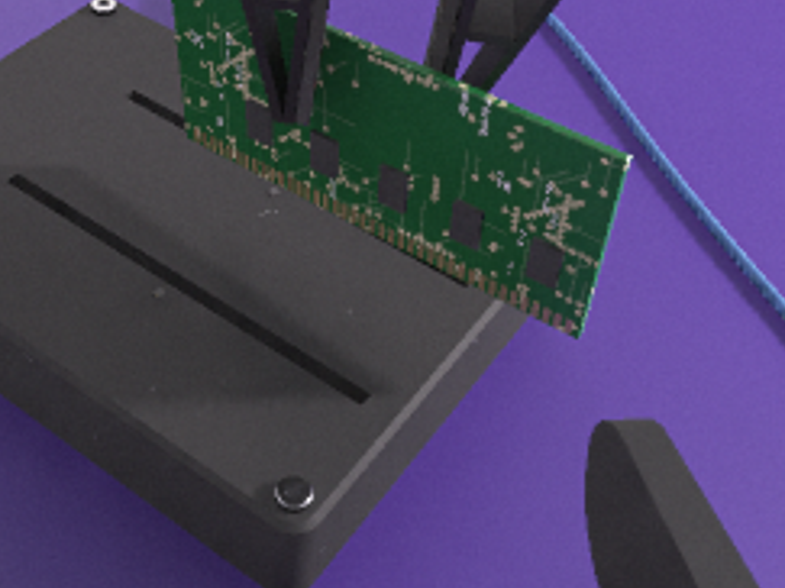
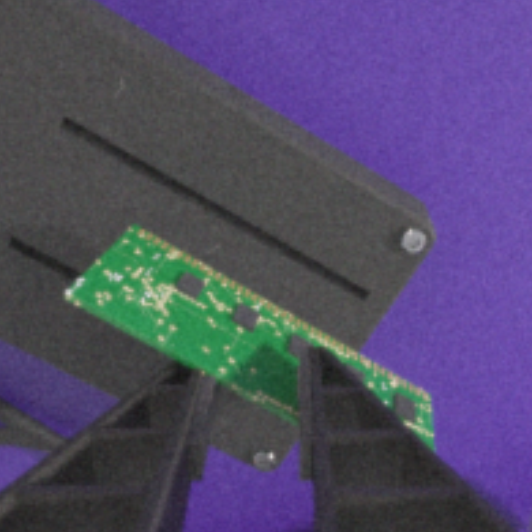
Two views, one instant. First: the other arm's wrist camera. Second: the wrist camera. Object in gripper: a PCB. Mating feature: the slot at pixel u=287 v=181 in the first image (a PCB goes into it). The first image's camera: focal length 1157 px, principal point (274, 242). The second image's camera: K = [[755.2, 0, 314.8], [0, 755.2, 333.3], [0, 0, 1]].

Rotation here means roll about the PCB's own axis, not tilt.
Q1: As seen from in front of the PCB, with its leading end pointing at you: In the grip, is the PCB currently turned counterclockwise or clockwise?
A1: counterclockwise

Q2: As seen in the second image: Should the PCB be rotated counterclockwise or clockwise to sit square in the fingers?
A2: counterclockwise

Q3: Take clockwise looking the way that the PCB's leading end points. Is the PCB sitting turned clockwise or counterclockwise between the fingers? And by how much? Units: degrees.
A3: 29 degrees clockwise
